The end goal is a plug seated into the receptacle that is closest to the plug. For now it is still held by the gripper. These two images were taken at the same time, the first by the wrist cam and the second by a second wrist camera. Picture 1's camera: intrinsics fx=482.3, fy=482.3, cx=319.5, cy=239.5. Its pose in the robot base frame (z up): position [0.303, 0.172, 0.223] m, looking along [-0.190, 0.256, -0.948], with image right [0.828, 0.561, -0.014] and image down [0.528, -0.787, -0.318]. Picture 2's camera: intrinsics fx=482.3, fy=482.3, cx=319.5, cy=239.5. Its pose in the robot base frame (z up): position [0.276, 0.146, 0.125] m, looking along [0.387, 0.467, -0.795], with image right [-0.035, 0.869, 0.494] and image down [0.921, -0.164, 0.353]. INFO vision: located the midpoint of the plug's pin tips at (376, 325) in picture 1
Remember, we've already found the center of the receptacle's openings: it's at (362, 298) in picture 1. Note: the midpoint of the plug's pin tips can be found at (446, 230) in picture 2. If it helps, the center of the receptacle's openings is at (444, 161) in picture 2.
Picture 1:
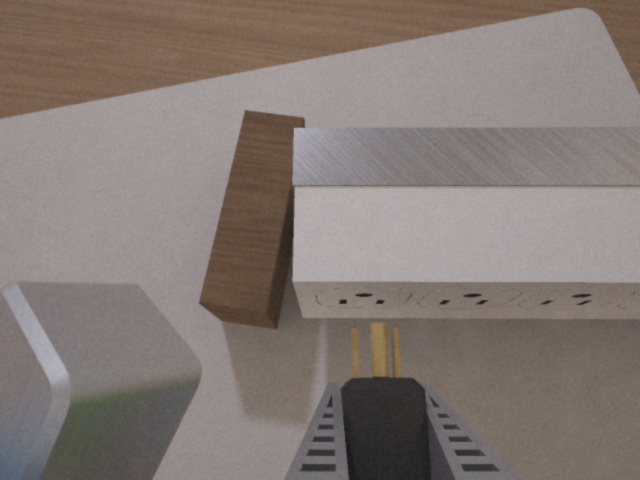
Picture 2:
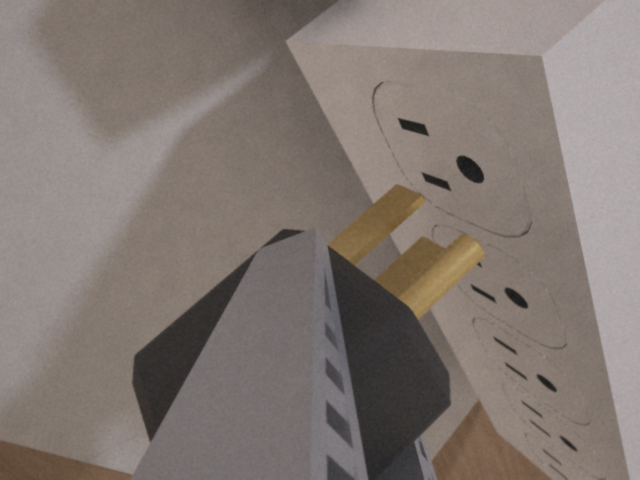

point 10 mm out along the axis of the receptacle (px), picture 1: (363, 329)
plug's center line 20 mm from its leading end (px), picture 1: (378, 393)
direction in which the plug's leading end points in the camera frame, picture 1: [0.00, -0.95, 0.31]
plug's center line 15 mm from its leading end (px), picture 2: (377, 293)
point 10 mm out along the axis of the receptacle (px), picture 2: (403, 198)
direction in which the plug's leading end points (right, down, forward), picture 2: [0.74, -0.65, 0.16]
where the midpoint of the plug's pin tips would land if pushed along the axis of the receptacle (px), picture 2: (490, 189)
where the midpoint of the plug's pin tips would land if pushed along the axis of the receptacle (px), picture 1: (375, 293)

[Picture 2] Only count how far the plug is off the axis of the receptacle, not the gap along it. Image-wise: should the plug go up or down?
Up

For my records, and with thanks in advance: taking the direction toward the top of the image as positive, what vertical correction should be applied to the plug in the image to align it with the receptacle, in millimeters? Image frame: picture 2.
+8.5 mm

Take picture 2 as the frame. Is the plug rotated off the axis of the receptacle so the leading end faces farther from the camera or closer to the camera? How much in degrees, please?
1 degree closer

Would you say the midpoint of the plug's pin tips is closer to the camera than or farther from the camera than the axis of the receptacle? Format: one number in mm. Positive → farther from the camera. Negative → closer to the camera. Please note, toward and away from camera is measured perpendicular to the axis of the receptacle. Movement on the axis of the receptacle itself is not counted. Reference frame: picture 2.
-4.6
